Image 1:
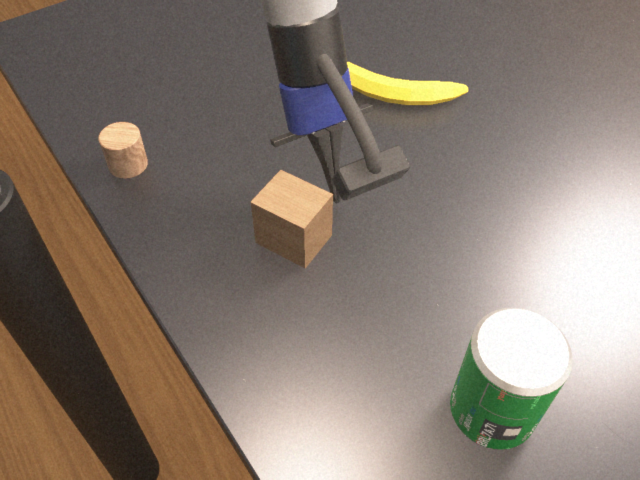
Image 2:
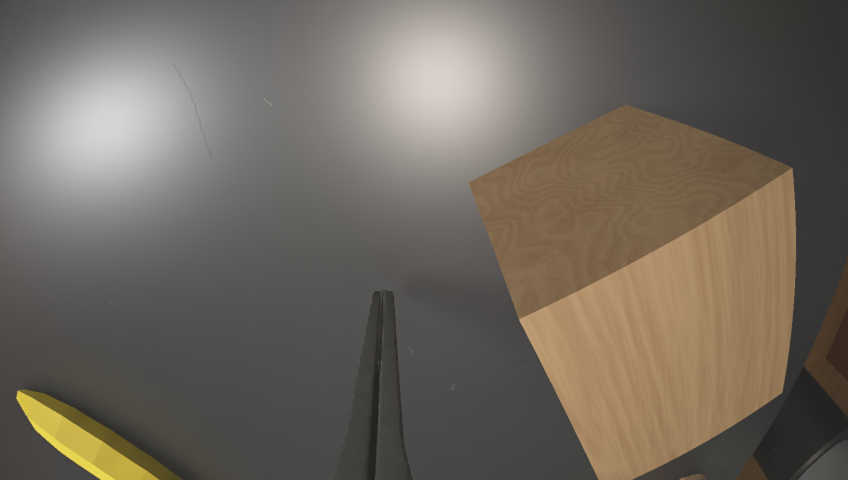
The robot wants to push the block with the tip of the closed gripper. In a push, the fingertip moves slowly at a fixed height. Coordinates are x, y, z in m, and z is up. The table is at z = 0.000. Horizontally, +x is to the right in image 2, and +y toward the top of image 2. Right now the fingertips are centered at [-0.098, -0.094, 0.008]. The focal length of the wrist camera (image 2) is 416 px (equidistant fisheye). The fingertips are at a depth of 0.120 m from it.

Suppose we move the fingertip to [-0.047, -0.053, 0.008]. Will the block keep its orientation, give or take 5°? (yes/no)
no

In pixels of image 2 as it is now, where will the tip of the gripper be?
[572, 159]

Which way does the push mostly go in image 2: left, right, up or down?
right

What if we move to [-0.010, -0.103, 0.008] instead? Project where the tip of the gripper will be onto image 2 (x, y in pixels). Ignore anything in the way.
[648, 310]

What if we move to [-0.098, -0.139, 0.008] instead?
[391, 401]

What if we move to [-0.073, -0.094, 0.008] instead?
[470, 296]

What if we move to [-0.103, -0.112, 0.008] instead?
[371, 345]
